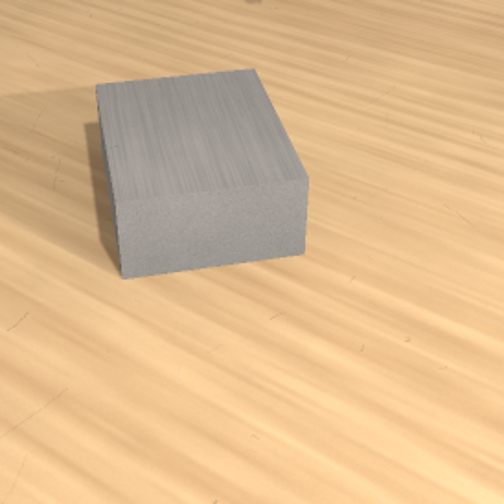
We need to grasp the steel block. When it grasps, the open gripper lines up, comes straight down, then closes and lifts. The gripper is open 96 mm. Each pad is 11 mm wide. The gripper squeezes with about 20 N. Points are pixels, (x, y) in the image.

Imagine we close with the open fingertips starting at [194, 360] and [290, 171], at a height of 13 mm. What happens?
A finger hits the steel block on the way in.
